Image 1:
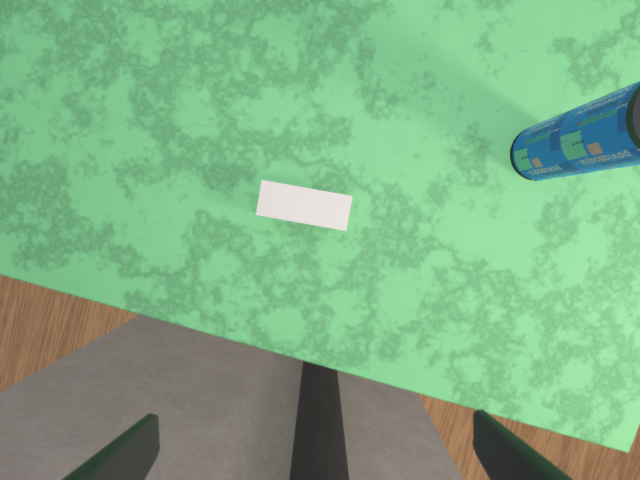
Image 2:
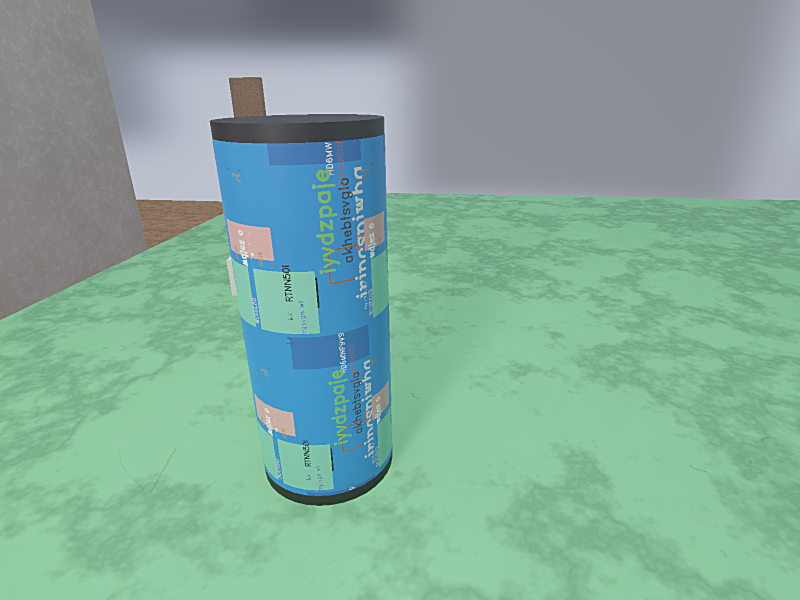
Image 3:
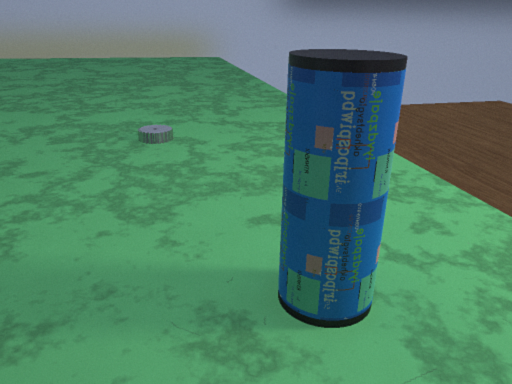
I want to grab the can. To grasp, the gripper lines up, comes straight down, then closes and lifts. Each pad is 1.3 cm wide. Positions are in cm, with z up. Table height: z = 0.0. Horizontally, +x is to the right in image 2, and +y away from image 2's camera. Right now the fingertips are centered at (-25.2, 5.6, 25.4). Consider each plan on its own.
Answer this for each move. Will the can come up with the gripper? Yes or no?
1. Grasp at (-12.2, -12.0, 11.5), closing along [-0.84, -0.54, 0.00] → No
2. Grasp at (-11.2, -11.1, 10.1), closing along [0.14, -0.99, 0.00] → No
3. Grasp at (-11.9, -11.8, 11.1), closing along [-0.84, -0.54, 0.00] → No
